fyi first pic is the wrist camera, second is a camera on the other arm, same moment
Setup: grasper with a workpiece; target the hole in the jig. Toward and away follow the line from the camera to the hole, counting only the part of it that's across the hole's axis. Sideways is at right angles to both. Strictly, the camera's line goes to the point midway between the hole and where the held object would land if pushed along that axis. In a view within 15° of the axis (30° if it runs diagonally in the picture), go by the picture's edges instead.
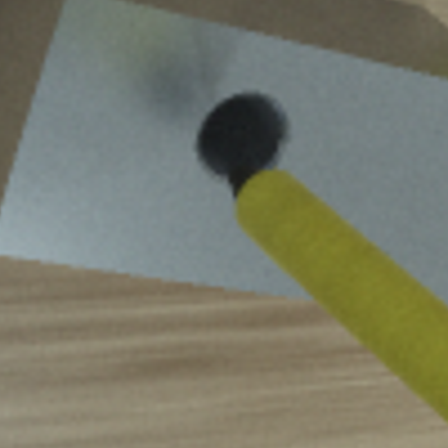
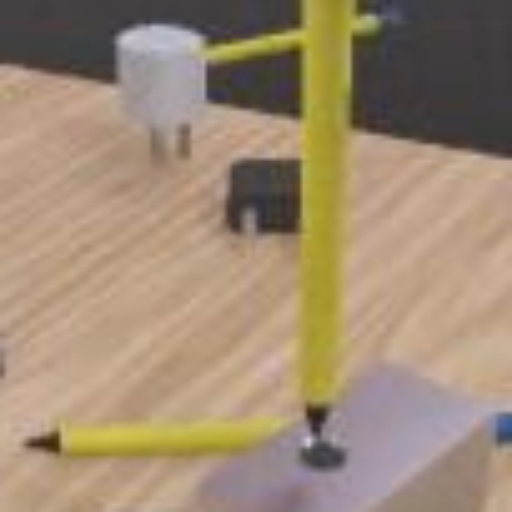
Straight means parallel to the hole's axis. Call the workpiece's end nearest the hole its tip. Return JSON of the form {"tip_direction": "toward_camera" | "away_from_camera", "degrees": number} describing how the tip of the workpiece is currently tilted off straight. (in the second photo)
{"tip_direction": "toward_camera", "degrees": 4.5}
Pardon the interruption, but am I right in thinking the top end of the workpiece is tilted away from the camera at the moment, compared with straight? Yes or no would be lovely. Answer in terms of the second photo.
Yes
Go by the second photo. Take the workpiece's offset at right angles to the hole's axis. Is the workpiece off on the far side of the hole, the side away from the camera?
No
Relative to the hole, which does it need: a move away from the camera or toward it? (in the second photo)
away
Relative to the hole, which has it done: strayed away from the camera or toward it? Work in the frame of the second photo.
toward
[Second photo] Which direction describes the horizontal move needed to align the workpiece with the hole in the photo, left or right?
Right
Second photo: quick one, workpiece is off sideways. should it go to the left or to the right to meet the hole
to the right
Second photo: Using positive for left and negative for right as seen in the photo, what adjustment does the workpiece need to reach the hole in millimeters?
-1 mm
